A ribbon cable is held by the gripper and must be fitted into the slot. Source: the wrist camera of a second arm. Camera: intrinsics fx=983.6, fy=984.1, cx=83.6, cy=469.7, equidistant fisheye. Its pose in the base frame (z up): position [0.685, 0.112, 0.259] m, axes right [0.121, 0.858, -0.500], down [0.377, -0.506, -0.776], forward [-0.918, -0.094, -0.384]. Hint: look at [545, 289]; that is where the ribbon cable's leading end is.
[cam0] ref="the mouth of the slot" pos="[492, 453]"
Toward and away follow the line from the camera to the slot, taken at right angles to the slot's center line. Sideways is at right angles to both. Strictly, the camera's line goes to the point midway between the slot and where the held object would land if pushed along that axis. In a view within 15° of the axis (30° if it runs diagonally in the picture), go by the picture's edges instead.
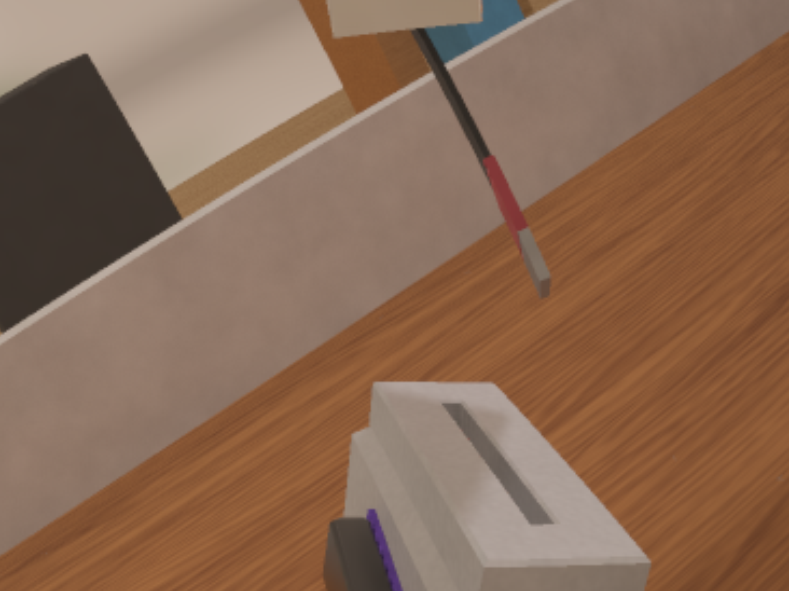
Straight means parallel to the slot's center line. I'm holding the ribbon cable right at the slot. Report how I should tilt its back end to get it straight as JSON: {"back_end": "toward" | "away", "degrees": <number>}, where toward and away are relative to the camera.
{"back_end": "toward", "degrees": 17}

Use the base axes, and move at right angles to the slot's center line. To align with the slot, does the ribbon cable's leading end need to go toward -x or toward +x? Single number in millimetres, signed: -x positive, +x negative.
0.6

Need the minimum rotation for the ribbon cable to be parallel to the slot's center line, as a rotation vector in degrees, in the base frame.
[-18, 27, -14]

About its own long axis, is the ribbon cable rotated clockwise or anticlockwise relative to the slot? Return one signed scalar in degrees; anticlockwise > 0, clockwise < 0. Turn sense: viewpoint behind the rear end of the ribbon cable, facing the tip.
-20

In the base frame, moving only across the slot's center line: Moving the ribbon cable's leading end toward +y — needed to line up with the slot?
No

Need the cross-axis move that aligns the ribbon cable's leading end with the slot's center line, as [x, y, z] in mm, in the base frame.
[-0.6, -2.5, 1.4]

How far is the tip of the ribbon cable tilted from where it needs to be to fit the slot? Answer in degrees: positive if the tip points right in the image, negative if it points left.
+31°

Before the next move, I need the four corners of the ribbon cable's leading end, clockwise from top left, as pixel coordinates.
[539, 281], [551, 276], [549, 296], [540, 299]

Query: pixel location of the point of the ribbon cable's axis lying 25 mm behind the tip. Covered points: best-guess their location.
[421, 38]

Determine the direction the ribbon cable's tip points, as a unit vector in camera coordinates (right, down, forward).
[0.37, 0.93, -0.07]

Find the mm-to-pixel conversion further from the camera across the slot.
4.2

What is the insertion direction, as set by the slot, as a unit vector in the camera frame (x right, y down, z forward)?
[0.02, 0.91, 0.42]

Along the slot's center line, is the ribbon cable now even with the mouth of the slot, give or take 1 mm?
No

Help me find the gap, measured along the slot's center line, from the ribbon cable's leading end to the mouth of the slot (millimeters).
15.4 mm

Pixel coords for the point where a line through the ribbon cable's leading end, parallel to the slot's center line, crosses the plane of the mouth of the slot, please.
[522, 454]
